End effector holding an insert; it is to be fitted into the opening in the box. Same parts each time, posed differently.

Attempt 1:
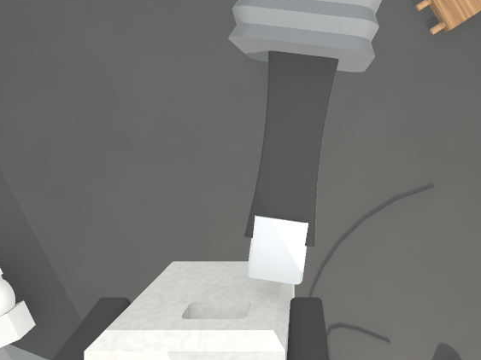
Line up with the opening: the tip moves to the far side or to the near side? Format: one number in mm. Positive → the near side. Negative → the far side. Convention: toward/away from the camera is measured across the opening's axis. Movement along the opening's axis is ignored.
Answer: 3.9
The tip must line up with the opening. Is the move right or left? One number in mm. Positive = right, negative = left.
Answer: -7.4
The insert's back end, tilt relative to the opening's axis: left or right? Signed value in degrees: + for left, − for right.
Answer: -7
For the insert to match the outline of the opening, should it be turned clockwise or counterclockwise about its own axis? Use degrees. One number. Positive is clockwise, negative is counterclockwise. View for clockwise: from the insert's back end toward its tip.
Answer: -3
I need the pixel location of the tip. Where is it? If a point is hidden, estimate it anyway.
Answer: (275, 275)
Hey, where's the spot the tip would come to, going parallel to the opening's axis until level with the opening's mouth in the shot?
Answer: (275, 291)

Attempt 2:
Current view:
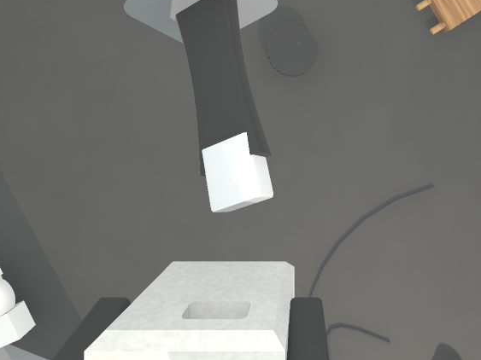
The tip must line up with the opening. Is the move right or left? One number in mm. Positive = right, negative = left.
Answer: -3.0
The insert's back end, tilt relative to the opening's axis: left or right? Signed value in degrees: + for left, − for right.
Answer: 10
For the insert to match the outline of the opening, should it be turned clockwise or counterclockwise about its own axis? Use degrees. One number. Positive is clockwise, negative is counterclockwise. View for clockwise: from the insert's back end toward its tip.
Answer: -24
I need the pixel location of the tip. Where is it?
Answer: (243, 204)
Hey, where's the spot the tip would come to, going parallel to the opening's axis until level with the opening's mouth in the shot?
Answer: (242, 308)

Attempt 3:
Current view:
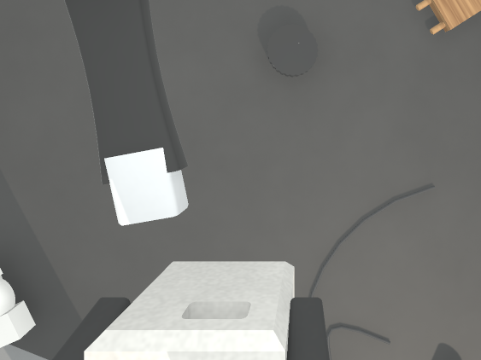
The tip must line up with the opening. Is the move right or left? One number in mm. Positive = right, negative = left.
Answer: 7.3
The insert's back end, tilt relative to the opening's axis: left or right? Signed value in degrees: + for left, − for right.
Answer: 12
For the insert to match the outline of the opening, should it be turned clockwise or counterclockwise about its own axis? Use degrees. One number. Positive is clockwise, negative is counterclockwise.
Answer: -4
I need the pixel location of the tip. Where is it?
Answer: (155, 215)
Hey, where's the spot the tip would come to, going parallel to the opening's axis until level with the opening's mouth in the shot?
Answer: (154, 313)

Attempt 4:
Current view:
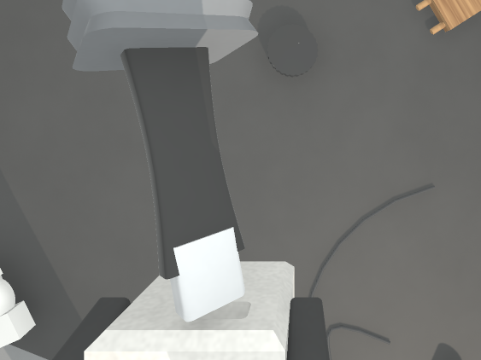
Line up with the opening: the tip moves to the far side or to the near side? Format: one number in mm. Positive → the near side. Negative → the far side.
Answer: -2.0
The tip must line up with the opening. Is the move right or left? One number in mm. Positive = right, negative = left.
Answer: 0.6
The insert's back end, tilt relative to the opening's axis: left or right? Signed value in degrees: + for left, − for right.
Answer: 10
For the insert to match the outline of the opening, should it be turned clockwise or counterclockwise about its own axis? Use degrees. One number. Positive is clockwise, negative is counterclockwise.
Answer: 38
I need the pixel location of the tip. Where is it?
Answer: (212, 303)
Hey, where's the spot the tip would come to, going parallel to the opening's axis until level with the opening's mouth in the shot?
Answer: (211, 319)
